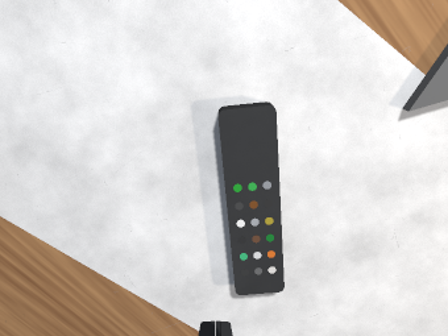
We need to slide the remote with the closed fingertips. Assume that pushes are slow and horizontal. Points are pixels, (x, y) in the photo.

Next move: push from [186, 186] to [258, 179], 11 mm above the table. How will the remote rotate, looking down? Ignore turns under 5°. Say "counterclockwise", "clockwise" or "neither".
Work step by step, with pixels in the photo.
In the photo, it goes mostly right.
The center of mass is at [253, 204].
The push's line passes above the center of mass.
Pushing right, above the center of mass, turns it clockwise.
Answer: clockwise
